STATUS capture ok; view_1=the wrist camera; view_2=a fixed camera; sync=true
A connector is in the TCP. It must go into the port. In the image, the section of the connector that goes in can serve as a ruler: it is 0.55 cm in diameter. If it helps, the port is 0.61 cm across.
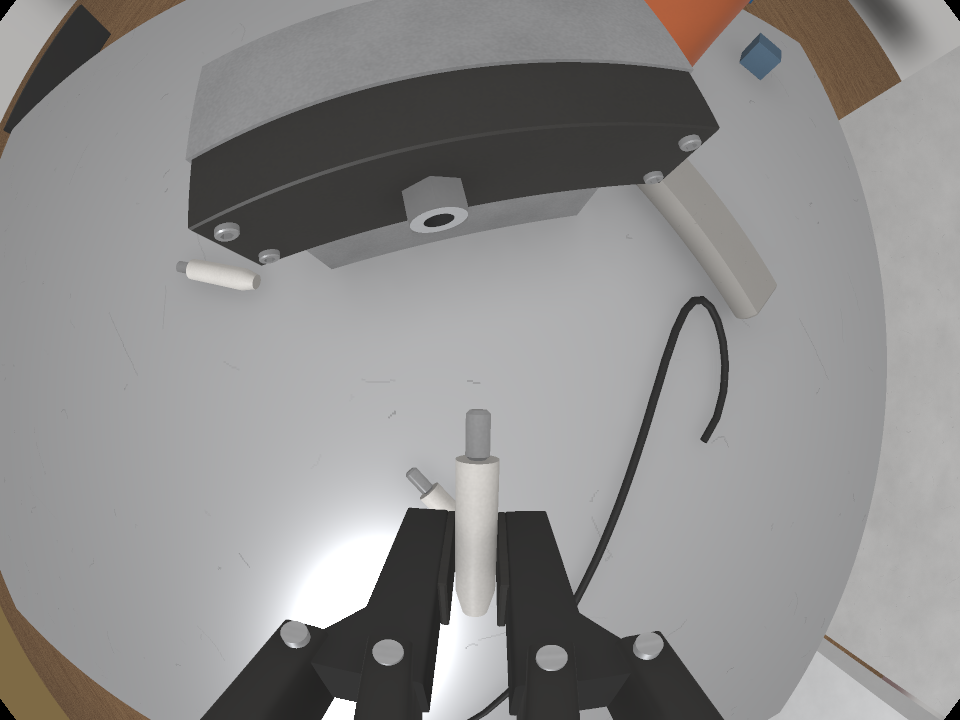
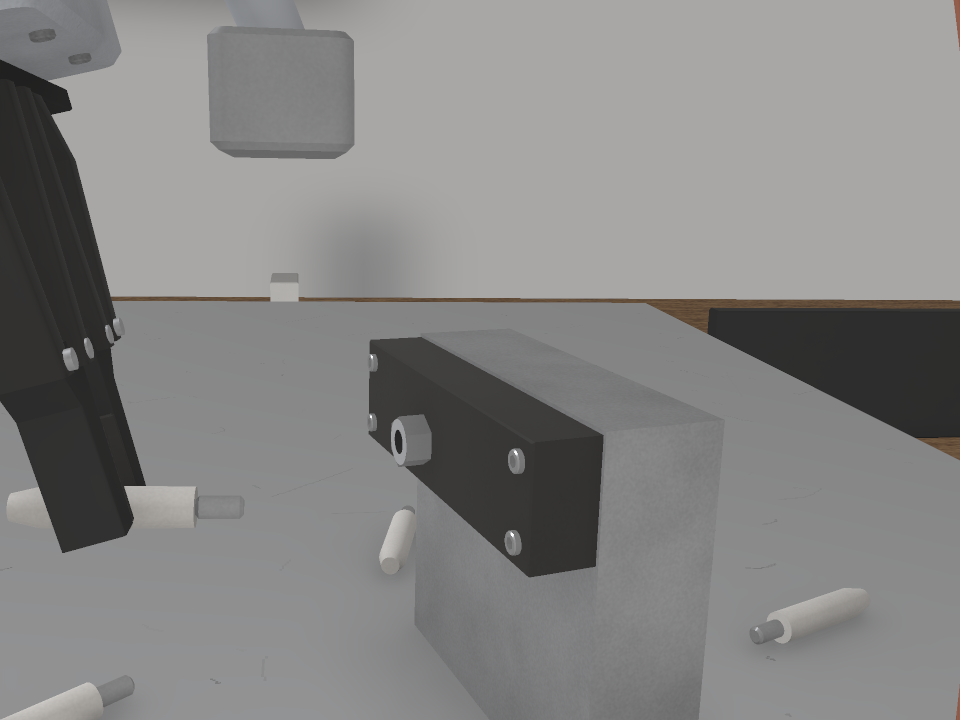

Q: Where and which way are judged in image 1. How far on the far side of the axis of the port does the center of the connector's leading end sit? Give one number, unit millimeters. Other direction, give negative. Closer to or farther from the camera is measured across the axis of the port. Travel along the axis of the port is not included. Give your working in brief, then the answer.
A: Image 1: tip at (478, 409), port at (439, 220)
Image 2: tip at (243, 507), port at (398, 441)
Let g be the gap along the axis, d the offset away from image 1's camera, and s the offset to the right in image 1
s ≈ -1.1 mm
In image 1 it looks 40.3 mm out along the axis: 0.92 g + 0.38 d = 40.3
In image 2 it looks 11.8 mm across the axis (down is positive): 0.96 d + 0.29 s = 11.8
Solving: g = 38.6 mm, d = 12.6 mm
Final answer: 12.6
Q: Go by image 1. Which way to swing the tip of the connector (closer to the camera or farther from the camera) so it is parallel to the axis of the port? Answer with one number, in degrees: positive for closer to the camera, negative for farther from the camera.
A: 2
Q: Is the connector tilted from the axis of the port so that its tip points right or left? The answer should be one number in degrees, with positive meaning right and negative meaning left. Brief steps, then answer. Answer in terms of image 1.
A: Tip at (478, 409)
50 mm back along its center line: (474, 604)
If it were straight, that would be at (524, 594)
The difference has a component of 50.2 px left
At about 3.97 px/mm, that's 50.2 / 3.97 = 12.6 mm
Its back end leans asin(12.6 / 50) = 15° that way, so its tip points right
Final answer: 15
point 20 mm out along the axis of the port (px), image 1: (462, 319)
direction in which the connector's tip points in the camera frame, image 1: [0.02, -1.00, 0.04]
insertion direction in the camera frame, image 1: [-0.23, -0.97, 0.00]
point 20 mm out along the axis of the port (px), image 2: (320, 449)
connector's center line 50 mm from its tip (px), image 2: (19, 507)
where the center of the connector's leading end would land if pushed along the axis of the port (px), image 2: (396, 489)
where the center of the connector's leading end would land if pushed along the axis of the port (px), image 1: (438, 242)
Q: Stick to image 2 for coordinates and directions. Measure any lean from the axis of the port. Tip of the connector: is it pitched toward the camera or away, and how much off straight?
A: Toward, 13°
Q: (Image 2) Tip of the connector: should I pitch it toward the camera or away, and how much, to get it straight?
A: Away, 13°
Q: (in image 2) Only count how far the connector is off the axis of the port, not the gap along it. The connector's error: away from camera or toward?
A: Away from the camera.
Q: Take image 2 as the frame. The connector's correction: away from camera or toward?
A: Toward the camera.
